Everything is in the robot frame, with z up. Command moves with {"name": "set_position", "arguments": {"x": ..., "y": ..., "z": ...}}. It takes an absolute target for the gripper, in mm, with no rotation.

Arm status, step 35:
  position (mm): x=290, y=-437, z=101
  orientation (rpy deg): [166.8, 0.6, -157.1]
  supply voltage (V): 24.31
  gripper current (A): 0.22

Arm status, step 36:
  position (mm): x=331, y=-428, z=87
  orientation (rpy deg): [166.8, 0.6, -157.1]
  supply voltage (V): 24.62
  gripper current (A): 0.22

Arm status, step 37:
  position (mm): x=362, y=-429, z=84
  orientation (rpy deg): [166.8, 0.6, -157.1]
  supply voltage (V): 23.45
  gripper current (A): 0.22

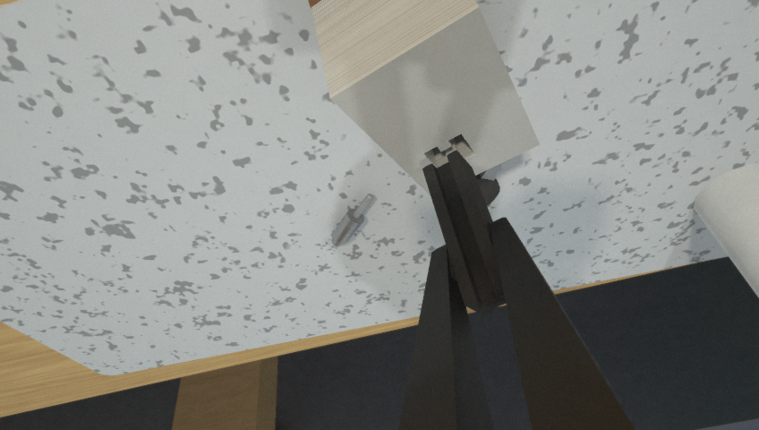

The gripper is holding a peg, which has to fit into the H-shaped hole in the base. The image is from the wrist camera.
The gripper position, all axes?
x=362, y=-429, z=84
